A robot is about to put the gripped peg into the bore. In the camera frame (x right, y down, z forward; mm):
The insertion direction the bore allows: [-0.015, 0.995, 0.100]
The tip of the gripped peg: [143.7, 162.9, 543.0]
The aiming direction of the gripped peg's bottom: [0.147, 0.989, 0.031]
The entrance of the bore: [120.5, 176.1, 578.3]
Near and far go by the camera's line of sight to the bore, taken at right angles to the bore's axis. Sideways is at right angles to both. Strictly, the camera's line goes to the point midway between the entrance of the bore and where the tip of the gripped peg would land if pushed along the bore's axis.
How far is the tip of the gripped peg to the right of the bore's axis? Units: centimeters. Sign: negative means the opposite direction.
3.04
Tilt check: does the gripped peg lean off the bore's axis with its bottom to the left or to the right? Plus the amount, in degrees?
10 degrees right
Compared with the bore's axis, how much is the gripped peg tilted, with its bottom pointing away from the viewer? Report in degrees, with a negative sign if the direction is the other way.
-2
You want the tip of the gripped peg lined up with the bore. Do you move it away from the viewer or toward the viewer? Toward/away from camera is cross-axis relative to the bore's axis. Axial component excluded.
away
